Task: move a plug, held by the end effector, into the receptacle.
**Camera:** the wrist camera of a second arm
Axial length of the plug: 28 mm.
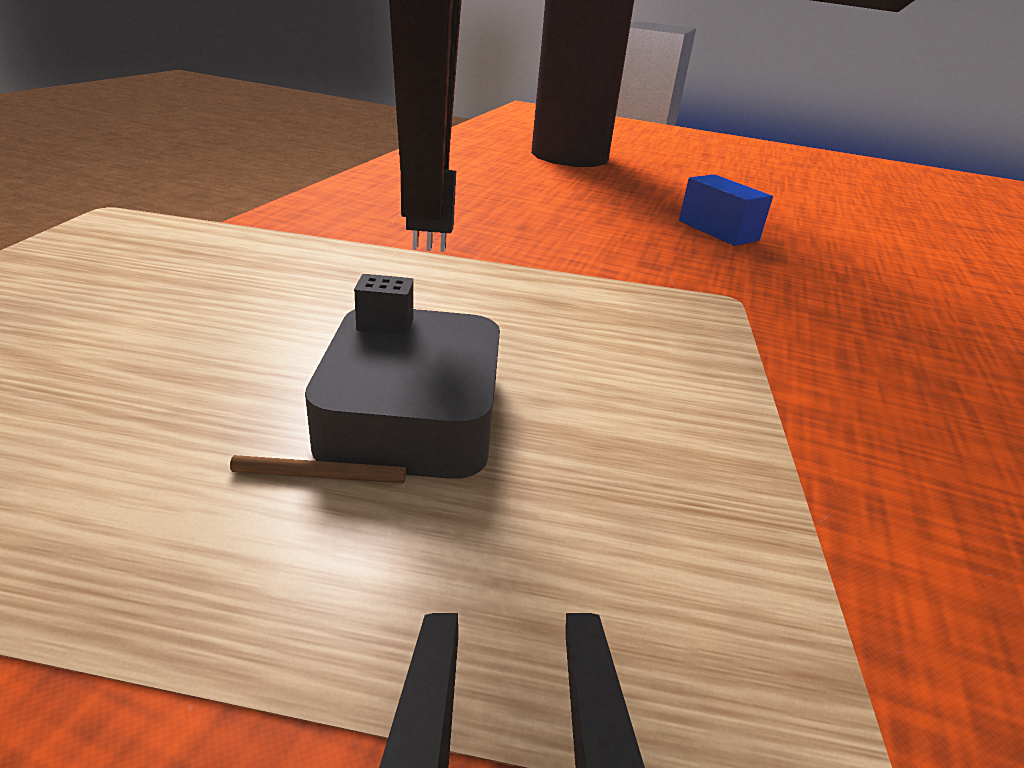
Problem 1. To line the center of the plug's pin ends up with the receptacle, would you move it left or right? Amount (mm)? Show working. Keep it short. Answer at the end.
Lower end at x=429, y=249, receptacle at x=384, y=283
Gap along the axis ≈ 12.2 mm
Pushed straight in, it lands at x=428, y=279
Its miss has a component of 44.5 px right
Scale that way ≈ 2.7 px/mm
Offset = 44.5 / 2.7 = 16.5 mm
=> left, 16.5 mm

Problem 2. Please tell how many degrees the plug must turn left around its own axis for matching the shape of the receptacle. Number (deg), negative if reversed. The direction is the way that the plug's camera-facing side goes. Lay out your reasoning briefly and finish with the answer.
Across its lower end, its midline runs from x=413, y=248 to x=445, y=250
Matched to the receptacle, that would run from x=413, y=247 to x=445, y=250
So it's rolled about 1° right
=> 1

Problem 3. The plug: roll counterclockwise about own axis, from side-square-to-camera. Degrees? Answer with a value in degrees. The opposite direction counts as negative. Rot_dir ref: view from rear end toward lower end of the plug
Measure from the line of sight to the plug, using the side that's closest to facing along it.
-6

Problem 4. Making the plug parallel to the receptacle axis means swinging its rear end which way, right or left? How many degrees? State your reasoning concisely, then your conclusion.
Lower end at x=429, y=249
10 mm back along its center line: x=430, y=221
If it were straight, that would be at x=429, y=223
The difference has a component of 0.8 px right
At about 2.77 px/mm, that's 0.8 / 2.77 = 0.3 mm
Its rear end leans asin(0.3 / 10) = 2° that way, so its lower end points left
=> left, 2°

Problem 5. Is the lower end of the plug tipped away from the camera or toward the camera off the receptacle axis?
toward

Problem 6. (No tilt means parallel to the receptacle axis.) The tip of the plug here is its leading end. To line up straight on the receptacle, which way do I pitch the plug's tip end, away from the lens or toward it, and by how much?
Away from the lens, 11°

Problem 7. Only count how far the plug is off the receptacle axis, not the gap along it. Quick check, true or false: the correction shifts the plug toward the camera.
True

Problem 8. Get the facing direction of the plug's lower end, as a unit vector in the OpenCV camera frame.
[-0.08, 0.93, 0.37]

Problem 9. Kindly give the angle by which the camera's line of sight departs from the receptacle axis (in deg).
65°

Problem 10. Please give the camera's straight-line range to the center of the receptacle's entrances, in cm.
24.8 cm

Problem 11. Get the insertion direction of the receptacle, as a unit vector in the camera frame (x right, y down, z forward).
[-0.09, 0.83, 0.55]

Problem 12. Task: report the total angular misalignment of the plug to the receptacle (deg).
11°

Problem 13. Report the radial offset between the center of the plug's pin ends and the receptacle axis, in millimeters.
17.1 mm
